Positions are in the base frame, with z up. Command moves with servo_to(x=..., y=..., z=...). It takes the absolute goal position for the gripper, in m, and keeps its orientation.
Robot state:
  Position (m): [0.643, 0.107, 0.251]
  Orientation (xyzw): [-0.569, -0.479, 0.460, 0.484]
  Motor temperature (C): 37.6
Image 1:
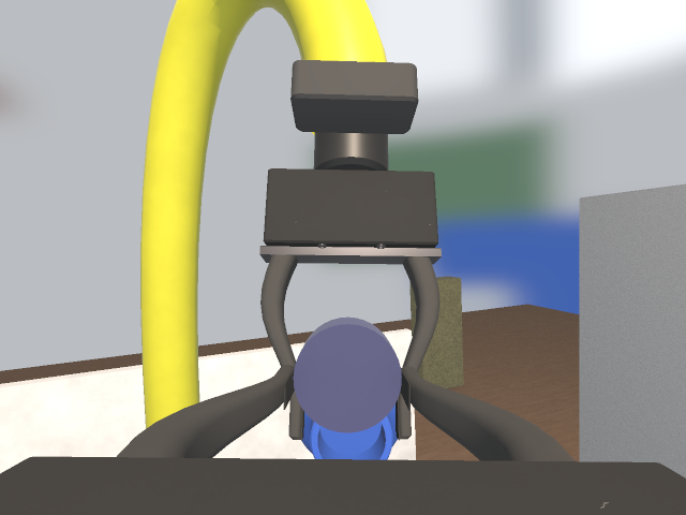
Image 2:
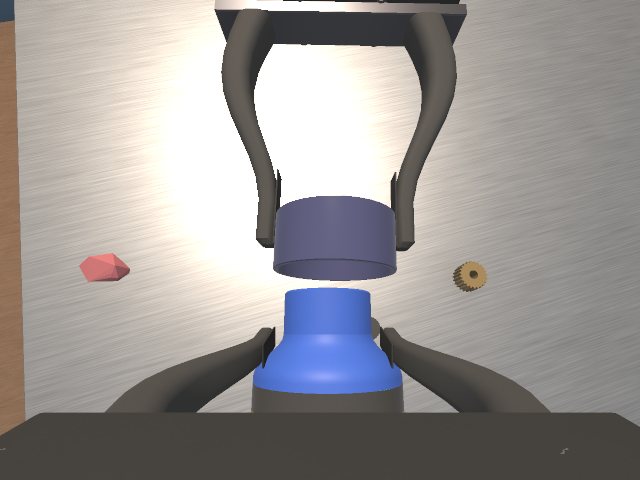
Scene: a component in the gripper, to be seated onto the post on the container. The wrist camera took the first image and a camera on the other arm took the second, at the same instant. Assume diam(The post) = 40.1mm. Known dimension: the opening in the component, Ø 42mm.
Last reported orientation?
[-0.569, -0.479, 0.460, 0.484]
